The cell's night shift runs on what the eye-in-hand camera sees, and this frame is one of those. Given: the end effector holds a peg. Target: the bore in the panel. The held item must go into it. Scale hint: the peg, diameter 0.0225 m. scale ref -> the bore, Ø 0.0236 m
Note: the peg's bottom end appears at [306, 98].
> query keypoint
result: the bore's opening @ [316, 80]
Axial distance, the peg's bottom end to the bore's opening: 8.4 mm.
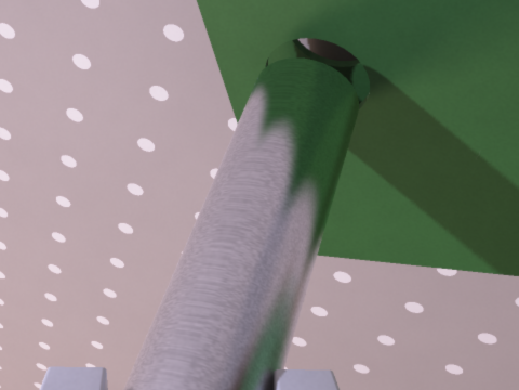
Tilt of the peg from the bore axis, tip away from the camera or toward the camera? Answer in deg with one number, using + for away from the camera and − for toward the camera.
0
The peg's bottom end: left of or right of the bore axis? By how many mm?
0.7 mm left
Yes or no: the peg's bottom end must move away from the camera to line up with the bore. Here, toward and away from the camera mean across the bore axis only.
Yes
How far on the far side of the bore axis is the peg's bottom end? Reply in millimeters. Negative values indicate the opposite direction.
-1.9
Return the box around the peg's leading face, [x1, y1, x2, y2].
[255, 58, 359, 136]
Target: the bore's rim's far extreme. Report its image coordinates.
[303, 115]
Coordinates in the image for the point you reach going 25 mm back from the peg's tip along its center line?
[275, 185]
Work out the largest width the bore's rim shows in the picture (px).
107
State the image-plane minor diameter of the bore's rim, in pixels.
78
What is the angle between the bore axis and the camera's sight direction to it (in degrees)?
43
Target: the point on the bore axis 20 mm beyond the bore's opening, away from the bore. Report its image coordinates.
[293, 143]
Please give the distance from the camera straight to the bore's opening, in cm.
18.1 cm
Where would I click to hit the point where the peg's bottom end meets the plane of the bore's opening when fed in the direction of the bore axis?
[315, 73]
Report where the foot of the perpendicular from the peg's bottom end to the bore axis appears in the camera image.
[307, 105]
